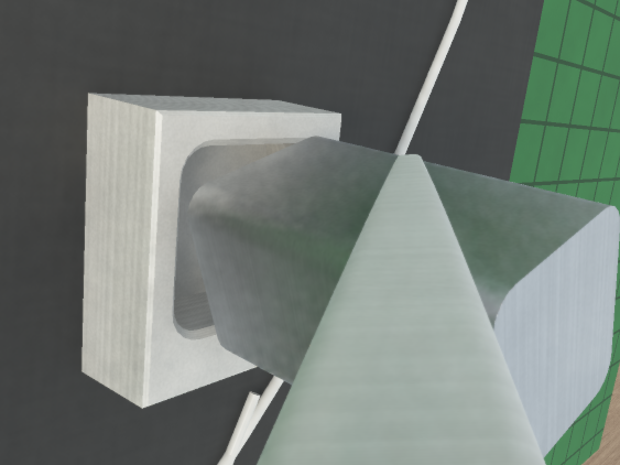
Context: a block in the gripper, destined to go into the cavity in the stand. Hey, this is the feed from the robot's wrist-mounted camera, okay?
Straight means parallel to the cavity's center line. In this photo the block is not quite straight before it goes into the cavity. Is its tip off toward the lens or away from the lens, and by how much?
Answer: Away from the lens, 4°

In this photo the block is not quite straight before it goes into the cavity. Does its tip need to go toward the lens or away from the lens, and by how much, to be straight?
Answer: Toward the lens, 4°

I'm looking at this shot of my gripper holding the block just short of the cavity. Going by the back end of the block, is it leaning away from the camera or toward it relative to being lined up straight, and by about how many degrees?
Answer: Toward the camera, 4°

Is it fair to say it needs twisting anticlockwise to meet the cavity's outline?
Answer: No

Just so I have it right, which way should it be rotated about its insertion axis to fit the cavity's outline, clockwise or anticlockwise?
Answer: Clockwise

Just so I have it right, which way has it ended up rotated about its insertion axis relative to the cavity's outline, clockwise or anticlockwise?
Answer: Anticlockwise
